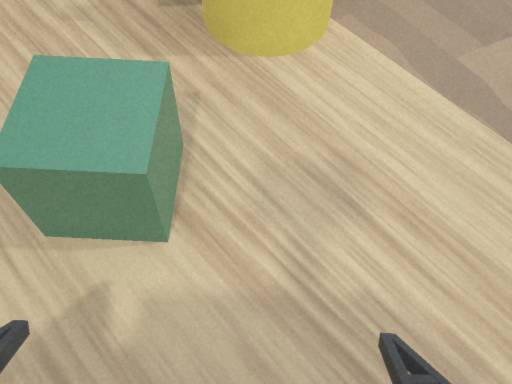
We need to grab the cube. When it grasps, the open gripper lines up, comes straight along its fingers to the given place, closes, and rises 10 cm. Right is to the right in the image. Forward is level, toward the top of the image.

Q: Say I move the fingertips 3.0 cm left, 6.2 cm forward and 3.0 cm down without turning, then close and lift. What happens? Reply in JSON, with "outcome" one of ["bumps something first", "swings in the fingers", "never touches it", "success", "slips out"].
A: {"outcome": "success"}

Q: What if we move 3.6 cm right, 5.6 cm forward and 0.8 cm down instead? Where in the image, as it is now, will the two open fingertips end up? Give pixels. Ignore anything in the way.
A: (193, 166) and (456, 176)

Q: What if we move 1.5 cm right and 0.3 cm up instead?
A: (83, 324) and (440, 336)

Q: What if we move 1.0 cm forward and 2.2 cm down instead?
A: (66, 313) and (355, 323)
